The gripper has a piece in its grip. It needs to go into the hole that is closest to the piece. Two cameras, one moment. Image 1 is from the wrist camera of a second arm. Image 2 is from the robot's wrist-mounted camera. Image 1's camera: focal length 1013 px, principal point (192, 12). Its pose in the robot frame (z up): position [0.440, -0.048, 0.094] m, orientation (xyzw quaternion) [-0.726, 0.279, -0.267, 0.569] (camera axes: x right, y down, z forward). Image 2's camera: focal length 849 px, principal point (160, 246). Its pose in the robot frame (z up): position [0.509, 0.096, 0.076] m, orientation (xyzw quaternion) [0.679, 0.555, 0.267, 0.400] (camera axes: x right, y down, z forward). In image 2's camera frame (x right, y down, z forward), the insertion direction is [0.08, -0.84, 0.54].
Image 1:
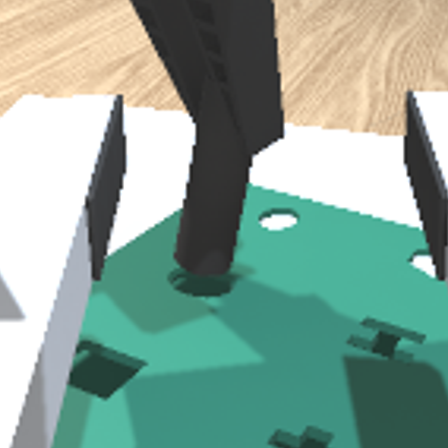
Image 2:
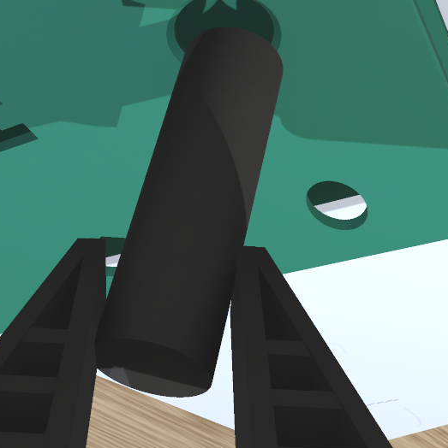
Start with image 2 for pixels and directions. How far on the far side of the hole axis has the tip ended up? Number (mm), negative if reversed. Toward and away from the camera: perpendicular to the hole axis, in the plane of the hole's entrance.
0.8

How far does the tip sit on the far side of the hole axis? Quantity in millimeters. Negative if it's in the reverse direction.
0.8
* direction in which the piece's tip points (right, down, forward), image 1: [-0.16, 0.93, 0.34]
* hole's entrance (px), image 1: (202, 280)

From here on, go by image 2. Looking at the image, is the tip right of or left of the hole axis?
right

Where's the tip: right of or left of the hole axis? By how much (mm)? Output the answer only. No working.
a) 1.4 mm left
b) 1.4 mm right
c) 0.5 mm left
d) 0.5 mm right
b
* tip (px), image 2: (233, 65)
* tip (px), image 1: (202, 259)
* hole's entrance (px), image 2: (223, 37)
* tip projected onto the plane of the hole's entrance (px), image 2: (234, 42)
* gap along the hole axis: 3.9 mm
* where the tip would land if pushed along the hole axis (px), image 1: (201, 276)
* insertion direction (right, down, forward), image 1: [-0.07, 0.98, 0.21]
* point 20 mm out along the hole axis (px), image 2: (215, 166)
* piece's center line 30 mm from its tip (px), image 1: (227, 127)
